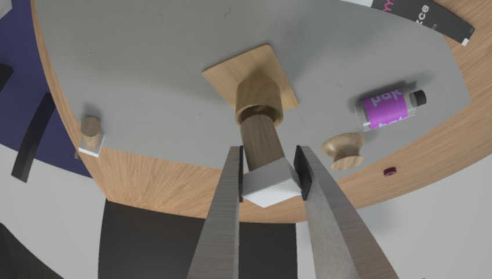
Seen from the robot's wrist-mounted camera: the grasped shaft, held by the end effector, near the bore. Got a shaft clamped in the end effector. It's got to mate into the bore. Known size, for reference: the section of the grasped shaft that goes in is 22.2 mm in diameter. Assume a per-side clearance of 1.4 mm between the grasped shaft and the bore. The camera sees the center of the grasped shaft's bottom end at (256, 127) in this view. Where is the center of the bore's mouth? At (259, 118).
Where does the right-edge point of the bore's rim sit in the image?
(278, 118)
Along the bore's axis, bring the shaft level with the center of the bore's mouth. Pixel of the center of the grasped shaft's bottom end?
(256, 121)
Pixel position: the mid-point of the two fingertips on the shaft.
(269, 154)
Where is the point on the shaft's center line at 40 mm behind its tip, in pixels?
(272, 181)
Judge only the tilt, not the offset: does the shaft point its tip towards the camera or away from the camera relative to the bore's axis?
away
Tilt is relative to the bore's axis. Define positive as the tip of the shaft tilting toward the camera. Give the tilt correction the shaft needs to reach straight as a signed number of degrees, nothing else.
8
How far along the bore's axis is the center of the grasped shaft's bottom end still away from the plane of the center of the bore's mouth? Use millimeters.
4.2 mm
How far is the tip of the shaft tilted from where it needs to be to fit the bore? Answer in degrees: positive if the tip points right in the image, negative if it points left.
-11°
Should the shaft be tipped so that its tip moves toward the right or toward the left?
Its tip should move toward the right.
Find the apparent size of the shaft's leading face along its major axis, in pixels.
34 px
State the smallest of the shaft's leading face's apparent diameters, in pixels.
22 px
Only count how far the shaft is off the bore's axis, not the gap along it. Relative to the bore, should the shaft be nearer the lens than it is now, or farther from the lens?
Nearer
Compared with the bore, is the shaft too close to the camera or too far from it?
Too far
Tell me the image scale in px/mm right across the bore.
1.5
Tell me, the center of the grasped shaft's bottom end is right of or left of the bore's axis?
left
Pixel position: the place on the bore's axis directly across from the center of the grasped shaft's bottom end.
(259, 124)
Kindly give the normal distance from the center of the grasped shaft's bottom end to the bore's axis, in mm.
3.7 mm
